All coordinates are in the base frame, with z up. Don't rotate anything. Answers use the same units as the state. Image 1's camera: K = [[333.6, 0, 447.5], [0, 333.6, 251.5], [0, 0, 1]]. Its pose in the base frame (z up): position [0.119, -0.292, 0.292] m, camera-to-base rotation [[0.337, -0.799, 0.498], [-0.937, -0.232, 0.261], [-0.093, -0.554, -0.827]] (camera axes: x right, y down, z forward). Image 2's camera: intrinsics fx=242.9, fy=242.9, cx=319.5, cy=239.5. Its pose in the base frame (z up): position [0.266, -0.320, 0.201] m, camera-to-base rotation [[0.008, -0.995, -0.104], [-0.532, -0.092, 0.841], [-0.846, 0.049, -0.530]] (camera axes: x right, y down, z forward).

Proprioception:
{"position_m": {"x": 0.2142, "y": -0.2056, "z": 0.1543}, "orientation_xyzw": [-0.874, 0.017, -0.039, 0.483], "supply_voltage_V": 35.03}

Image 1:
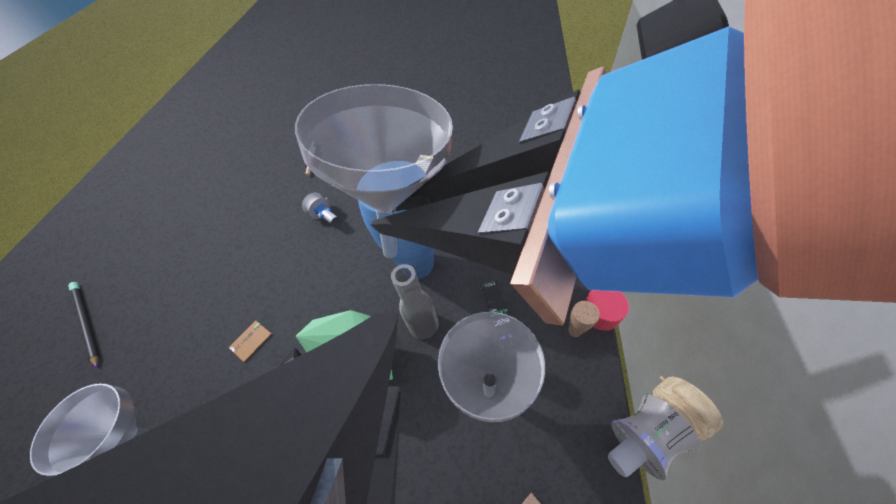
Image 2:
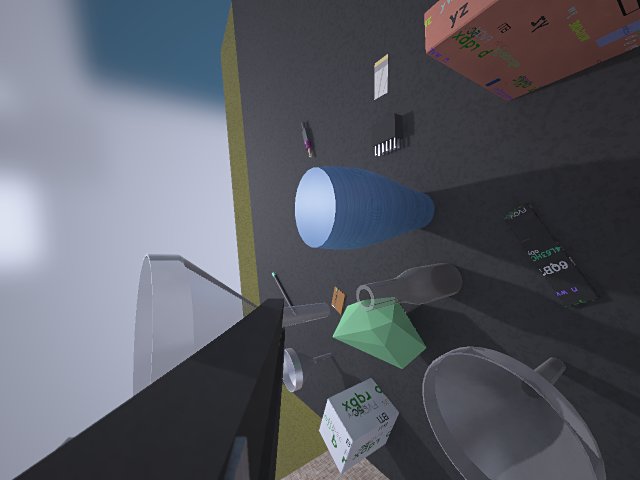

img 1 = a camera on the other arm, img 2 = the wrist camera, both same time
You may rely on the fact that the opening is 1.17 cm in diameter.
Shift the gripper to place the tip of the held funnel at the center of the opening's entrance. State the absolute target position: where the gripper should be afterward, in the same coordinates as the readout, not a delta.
{"x": 0.2162, "y": -0.2066, "z": 0.1238}
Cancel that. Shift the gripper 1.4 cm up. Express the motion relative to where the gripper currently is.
{"x": 0.0000, "y": 0.0000, "z": 0.0140}
